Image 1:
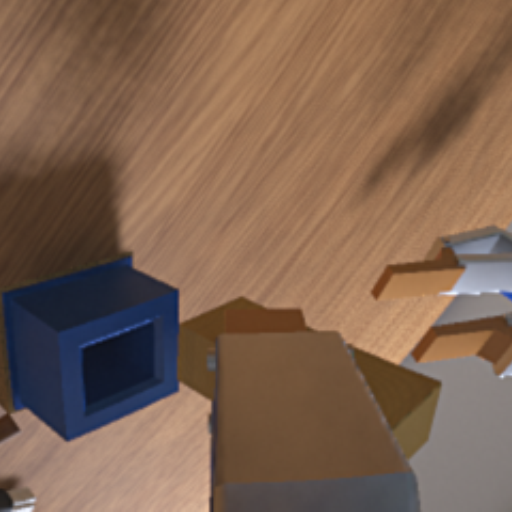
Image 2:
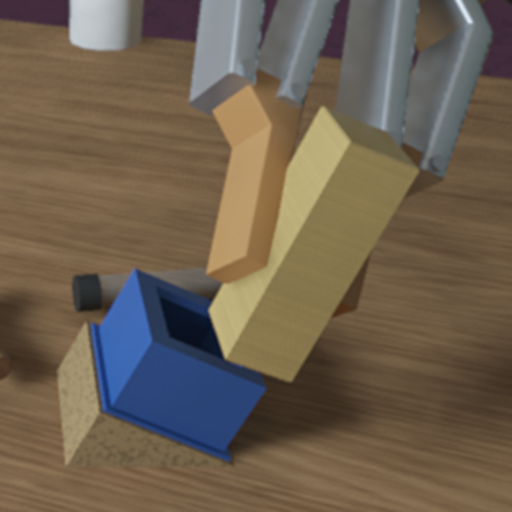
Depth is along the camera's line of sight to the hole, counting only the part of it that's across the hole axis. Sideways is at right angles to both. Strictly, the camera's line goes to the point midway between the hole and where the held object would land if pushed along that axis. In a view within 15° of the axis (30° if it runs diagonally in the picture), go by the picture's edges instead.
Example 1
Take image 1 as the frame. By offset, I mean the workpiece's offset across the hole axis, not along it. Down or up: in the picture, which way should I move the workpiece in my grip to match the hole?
down

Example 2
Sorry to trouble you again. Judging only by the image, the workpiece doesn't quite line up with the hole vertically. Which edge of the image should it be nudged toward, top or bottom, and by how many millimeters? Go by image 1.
Bottom, 18.7 mm

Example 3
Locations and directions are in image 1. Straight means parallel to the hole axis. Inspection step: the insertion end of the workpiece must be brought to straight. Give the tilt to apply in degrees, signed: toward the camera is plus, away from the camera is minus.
-2°

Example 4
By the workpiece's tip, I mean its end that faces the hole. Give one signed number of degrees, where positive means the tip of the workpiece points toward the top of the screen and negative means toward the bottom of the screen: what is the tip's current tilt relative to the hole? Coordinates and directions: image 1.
2

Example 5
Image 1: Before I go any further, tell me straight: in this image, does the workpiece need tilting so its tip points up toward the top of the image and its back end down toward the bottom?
No

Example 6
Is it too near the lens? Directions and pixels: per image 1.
No

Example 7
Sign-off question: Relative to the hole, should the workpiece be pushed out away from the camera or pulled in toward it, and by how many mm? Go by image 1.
In toward the camera, 12.7 mm

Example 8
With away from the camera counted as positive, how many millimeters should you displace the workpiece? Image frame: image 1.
-12.7 mm
